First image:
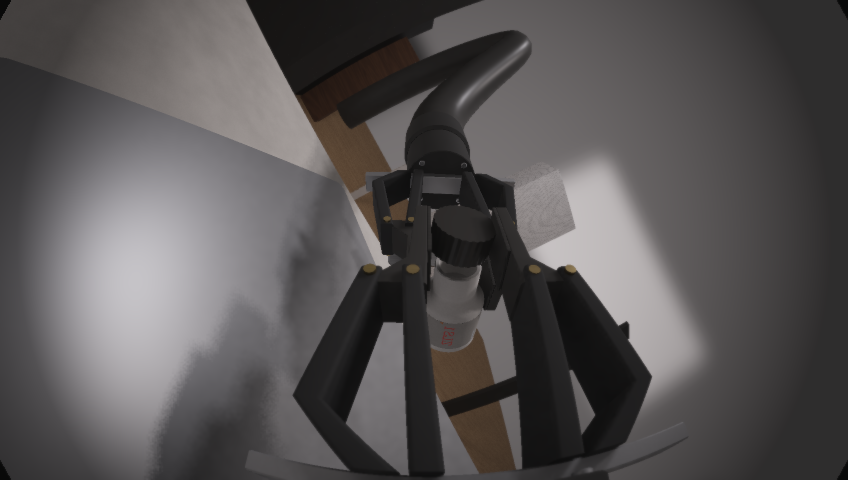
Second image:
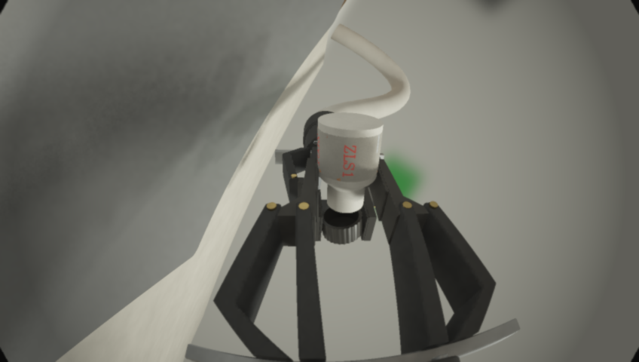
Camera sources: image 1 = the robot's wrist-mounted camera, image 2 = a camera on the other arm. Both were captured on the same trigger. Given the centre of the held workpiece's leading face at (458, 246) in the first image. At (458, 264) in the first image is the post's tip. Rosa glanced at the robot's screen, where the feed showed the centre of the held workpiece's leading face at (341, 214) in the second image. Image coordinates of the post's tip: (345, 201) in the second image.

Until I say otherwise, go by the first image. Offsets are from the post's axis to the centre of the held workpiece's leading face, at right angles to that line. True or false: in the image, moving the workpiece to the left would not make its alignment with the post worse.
False
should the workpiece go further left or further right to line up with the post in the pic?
further right
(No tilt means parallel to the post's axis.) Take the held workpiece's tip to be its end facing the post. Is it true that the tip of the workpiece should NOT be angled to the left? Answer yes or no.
yes
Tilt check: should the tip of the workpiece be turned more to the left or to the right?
right
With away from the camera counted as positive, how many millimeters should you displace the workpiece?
1.3 mm
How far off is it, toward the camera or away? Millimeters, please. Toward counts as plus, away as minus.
+1.3 mm
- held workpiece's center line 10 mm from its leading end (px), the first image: (463, 230)
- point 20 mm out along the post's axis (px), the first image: (463, 233)
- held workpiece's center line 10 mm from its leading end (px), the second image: (341, 225)
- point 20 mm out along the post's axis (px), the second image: (343, 223)
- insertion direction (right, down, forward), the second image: [0.00, -0.86, -0.51]
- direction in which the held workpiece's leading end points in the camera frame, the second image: [-0.11, -0.85, -0.51]
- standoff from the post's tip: 12.3 mm
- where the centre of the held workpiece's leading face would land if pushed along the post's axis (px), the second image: (342, 201)
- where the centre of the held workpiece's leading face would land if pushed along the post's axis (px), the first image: (455, 265)
